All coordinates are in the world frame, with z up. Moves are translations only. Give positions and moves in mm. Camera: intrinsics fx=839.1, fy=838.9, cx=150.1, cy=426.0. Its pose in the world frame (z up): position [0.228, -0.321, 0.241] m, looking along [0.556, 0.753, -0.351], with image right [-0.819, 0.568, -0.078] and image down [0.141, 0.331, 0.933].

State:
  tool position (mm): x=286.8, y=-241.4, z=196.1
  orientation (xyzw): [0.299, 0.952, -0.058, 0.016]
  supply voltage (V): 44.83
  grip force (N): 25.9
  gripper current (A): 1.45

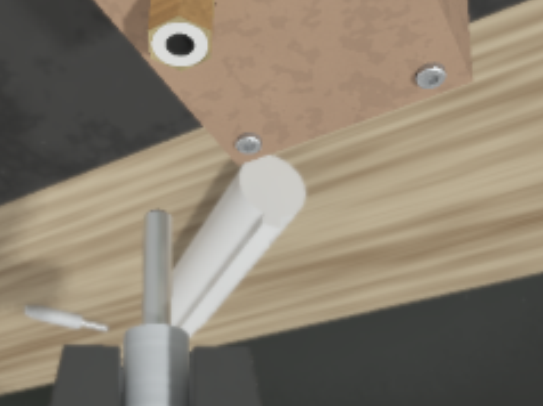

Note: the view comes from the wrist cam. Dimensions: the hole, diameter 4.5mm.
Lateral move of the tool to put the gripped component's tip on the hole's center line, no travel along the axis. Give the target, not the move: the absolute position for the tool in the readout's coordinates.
x=285.8, y=-241.0, z=196.1
